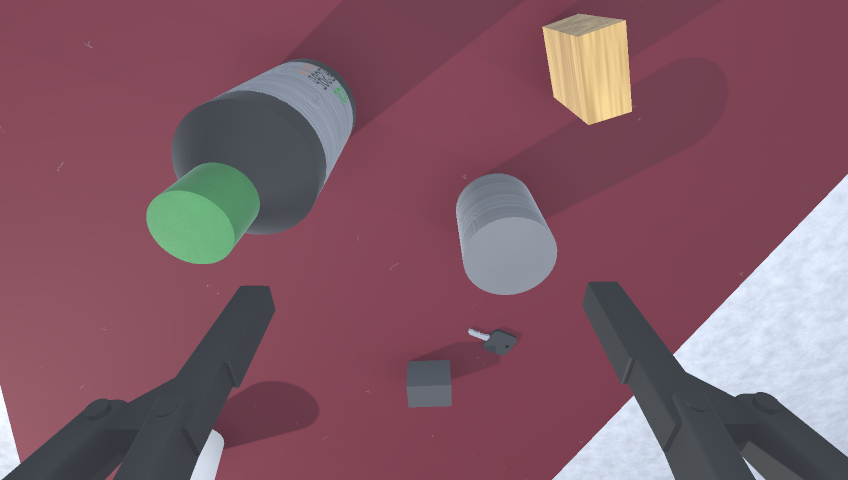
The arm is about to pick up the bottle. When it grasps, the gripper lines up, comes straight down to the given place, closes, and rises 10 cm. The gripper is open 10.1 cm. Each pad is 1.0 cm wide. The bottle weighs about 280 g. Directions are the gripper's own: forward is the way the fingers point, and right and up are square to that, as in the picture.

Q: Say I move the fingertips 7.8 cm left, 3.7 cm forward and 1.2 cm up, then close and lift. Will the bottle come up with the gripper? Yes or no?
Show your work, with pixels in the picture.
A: Open fingertips: (96, 216) and (355, 212)
Their height above the table: 14.0 cm
Way in: clear.
The fingers overlap it by 2.3 cm from their tips.
Width at the pads: 2.7 cm
Once gripped, the pads press on it about 10° from head-on.
Weight: about 280 g
Center of mass: (279, 139), 0.7 cm horizontally from the middle of where it's gripped
The pads can hold that.
Answer: Yes

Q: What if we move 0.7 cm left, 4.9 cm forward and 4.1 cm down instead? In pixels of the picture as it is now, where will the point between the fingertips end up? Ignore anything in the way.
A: (414, 298)

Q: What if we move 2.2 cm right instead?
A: (497, 295)
